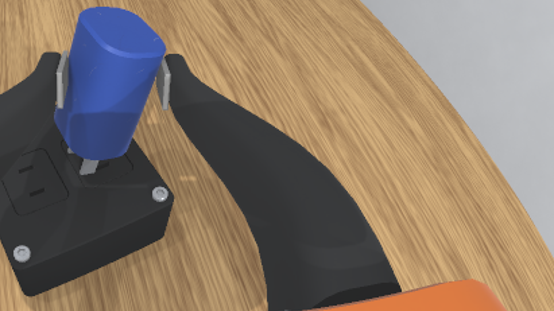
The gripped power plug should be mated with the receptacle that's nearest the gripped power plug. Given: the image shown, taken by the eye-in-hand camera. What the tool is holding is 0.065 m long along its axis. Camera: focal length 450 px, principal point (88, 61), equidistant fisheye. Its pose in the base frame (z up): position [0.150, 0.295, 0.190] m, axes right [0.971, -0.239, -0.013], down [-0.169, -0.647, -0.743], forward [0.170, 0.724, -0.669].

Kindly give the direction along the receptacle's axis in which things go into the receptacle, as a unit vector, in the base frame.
[0.00, 0.00, -1.00]
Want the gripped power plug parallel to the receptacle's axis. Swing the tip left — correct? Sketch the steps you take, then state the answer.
Tip at (80, 162)
50 mm back along its center line: (111, 65)
If it were straight, that would be at (76, 76)
The difference has a component of 35.3 px right
At about 2.89 px/mm, that's 35.3 / 2.89 = 12.2 mm
Its top leans asin(12.2 / 50) = 14° that way, so its tip points left
So: no
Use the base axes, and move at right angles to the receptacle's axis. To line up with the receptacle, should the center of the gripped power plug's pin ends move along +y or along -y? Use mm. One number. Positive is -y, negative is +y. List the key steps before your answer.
Move right ≈ 6.7 mm, along [0.98, -0.22, 0.00]
Move farther from the camera ≈ 4.4 mm, along [0.22, 0.98, 0.00]
y: 6.7 × -0.22 + 4.4 × 0.98 = 2.8 mm
So: -2.8
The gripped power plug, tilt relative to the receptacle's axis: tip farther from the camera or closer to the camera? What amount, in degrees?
closer, 9°
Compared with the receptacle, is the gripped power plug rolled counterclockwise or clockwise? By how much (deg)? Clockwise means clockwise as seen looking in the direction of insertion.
clockwise, 2°
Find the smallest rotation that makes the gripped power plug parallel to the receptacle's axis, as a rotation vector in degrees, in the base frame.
[6, -16, 0]
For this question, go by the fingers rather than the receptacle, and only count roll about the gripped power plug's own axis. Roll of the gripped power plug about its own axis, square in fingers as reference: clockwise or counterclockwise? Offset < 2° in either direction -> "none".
counterclockwise
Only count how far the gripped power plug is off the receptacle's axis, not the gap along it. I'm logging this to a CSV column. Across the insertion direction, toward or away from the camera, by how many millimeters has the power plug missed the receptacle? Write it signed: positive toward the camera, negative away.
4.4
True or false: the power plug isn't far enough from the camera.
True
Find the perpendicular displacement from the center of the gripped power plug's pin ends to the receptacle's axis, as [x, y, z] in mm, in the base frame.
[7.5, 2.8, 0.0]
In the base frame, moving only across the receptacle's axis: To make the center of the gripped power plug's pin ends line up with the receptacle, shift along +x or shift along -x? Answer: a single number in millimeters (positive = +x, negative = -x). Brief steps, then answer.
Move right ≈ 6.7 mm, along [0.98, -0.22, 0.00]
Move farther from the camera ≈ 4.4 mm, along [0.22, 0.98, 0.00]
x: 6.7 × 0.98 + 4.4 × 0.22 = 7.5 mm
So: 7.5
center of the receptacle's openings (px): (96, 155)
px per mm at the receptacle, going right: 2.3
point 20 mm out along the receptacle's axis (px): (96, 125)
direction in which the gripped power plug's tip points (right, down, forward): [-0.23, 0.82, 0.53]
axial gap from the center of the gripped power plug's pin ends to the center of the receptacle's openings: 1.2 mm
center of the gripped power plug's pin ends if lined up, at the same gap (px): (96, 153)
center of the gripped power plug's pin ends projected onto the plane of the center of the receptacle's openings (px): (80, 163)
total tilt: 17°
